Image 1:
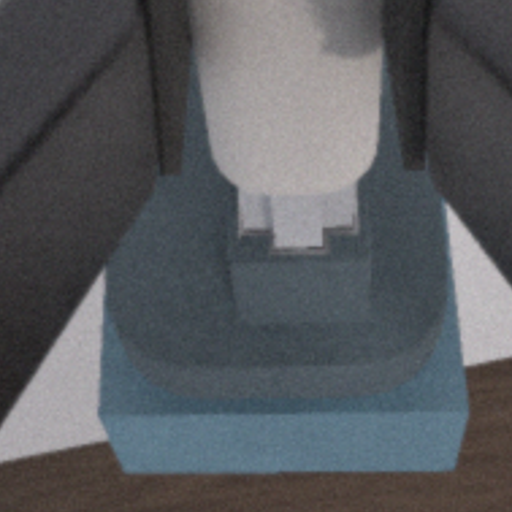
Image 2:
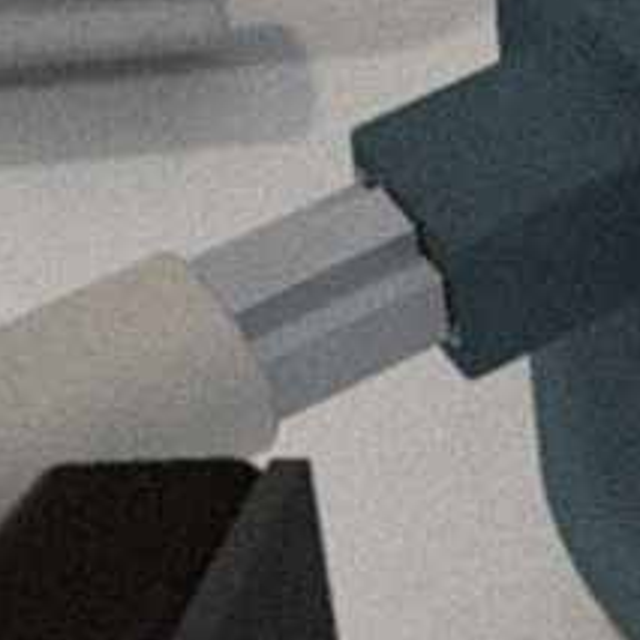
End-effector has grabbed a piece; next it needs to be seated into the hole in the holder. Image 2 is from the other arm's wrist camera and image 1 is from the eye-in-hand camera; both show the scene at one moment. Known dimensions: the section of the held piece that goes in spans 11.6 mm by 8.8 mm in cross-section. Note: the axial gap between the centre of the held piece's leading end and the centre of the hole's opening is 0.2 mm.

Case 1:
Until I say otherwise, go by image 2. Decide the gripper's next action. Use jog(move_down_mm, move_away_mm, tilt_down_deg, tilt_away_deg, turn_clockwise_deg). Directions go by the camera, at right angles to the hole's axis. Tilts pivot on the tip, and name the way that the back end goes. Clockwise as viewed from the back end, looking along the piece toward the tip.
jog(0.0, 0.0, 0, 0, 0)
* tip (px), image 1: (297, 199)
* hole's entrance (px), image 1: (297, 200)
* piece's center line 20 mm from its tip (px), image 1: (292, 114)
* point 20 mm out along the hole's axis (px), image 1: (292, 114)
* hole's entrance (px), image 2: (408, 257)
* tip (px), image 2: (406, 258)
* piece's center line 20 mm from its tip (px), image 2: (159, 376)
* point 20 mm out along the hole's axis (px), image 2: (161, 376)
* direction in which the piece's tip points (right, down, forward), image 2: [0.81, -0.44, 0.38]
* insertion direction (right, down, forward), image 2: [0.81, -0.44, 0.38]
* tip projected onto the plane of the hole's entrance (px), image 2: (408, 257)
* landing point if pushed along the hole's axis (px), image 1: (297, 200)
